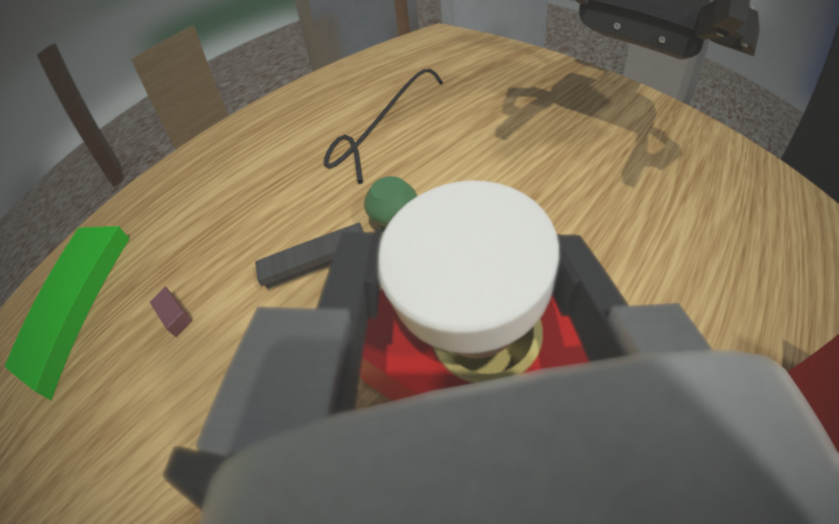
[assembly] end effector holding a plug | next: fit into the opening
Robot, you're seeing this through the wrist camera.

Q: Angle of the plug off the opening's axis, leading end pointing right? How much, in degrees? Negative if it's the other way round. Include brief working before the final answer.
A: Leading end at [478, 317]
30 mm back along its center line: [470, 273]
If it were straight, that would be at [483, 266]
The difference has a component of 11.9 px left
At about 3.46 px/mm, that's 11.9 / 3.46 = 3.4 mm
Its top leans asin(3.4 / 30) = 7° that way, so its leading end points right
So: 7
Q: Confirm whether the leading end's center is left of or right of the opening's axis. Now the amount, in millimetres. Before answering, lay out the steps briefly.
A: Leading end at [478, 317], opening at [487, 328]
Gap along the axis ≈ 3.3 mm
Pushed straight in, it lands at [477, 321]
Its miss has a component of 10.5 px left
Scale that way ≈ 2.75 px/mm
Offset = 10.5 / 2.75 = 3.8 mm
So: 3.8 mm left
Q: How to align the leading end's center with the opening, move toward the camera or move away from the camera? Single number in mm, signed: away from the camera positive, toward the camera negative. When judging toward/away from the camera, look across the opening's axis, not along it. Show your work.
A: Leading end at [478, 317], opening at [487, 328]
Gap along the axis ≈ 3.3 mm
Pushed straight in, it lands at [477, 321]
Its miss has a component of 5.7 px away from the camera
Scale that way ≈ 2.43 px/mm
Offset = 5.7 / 2.43 = 2.3 mm
So: -2.3
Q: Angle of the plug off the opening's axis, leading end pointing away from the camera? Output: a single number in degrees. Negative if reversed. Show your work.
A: If it were straight, the plug would be seen about 29° from end-on
It's seen about 25° from end-on
Its top leans 29 - 25 = 4° toward the camera, so its leading end points away from the camera
So: 4
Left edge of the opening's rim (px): [440, 322]
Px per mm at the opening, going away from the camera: 2.4
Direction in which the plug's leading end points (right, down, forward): [0.21, 0.55, 0.81]
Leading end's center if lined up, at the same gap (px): [488, 324]
